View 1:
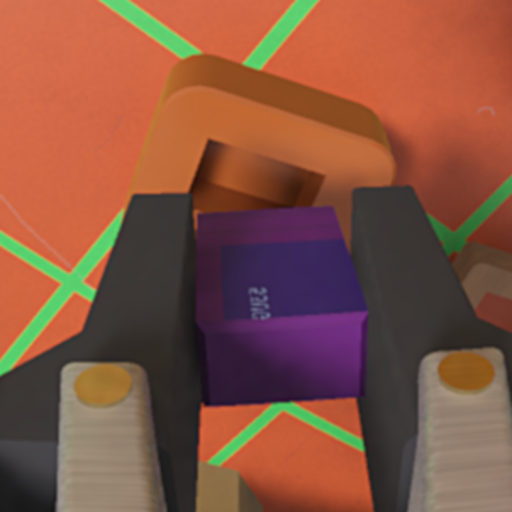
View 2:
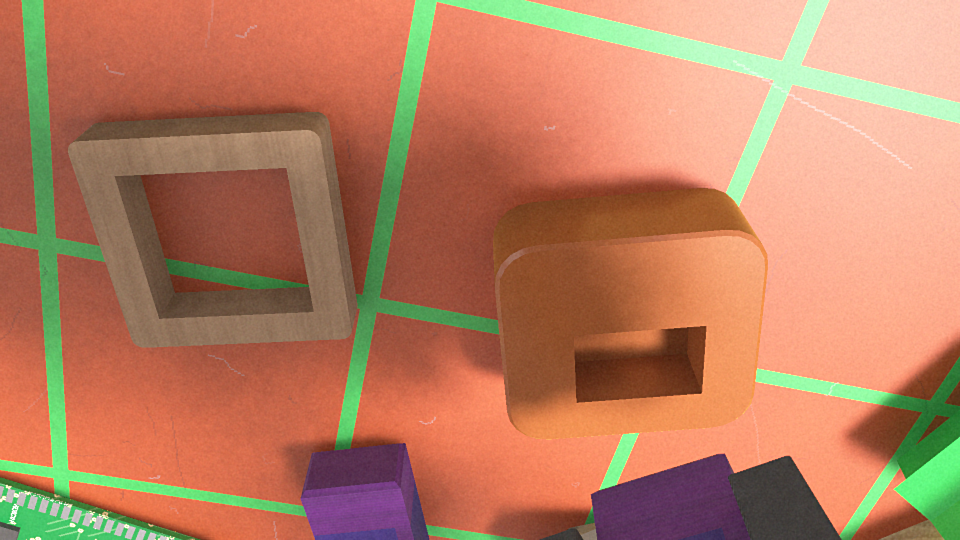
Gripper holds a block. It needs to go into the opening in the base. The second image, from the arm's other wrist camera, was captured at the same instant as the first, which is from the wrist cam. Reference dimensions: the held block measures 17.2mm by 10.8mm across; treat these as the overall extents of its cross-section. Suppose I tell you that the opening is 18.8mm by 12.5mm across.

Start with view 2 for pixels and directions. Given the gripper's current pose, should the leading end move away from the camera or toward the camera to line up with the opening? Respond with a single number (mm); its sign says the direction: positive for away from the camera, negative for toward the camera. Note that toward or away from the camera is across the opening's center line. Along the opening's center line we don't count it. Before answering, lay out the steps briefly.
View 2: leading end at (668, 492), opening at (639, 365)
View 1: leading end at (265, 244), opening at (253, 190)
Let g be the gap along the axis, d the offset away from view 2's camera, and s the offset to the right in view 2
s ≈ -0.8 mm
In view 2 it looks 16.2 mm out along the axis: 0.63 g + 0.77 d = 16.2
In view 1 it looks 7.0 mm out along the axis: 0.5 g - 0.86 d - 0.12 s = 7.0
Solving: g = 20.8 mm, d = 4.0 mm
Answer: -4.0

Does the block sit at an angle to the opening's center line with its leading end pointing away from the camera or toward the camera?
toward

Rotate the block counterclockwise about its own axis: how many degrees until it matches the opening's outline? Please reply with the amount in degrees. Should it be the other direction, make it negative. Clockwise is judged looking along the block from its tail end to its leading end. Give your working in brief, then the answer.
Across its leading end, its midline runs from (611, 509) to (727, 474)
Matched to the opening, that would run from (607, 496) to (729, 488)
So it's rolled about 21° counterclockwise
Answer: -21

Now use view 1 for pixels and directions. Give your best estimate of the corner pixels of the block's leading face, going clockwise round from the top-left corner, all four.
(204, 216), (325, 209), (325, 271), (208, 278)

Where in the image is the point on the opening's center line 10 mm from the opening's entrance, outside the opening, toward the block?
(254, 226)

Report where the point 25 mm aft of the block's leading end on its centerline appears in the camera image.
(282, 353)

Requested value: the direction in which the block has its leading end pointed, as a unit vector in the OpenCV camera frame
[-0.08, -0.31, 0.95]

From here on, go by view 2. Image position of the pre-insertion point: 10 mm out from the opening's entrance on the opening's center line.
(652, 411)

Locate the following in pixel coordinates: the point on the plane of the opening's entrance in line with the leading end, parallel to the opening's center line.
(639, 387)

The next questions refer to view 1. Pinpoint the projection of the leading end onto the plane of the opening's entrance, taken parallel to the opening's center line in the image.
(262, 168)

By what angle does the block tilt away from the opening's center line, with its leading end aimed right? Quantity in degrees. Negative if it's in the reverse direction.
-3

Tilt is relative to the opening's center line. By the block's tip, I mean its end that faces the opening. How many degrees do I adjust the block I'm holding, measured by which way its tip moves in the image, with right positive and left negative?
3°
